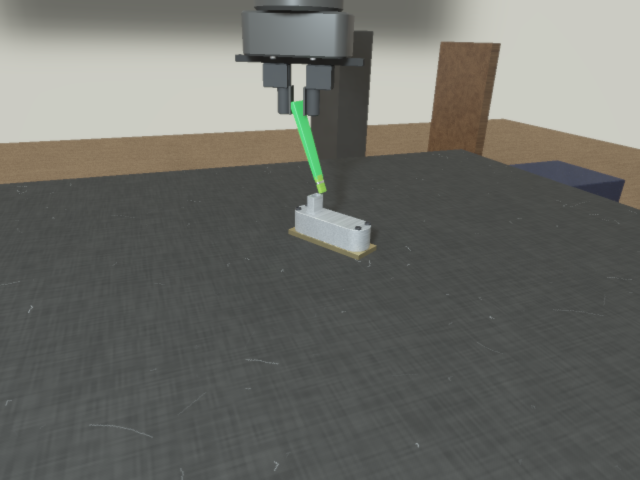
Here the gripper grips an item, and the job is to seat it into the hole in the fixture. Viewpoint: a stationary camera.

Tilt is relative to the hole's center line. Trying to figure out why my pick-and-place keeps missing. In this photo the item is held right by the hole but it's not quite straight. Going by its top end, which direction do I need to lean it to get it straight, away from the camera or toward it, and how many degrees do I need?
Toward the camera, 14°
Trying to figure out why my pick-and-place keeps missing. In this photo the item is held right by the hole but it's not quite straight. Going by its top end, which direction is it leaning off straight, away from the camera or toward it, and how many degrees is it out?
Away from the camera, 14°
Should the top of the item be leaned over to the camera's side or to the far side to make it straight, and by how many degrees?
To the camera's side, 14 degrees.
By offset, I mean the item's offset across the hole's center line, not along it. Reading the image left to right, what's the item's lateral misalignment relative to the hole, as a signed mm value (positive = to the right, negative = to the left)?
+6.9 mm
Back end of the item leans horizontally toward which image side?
Left
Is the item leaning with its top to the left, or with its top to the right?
Top to the left
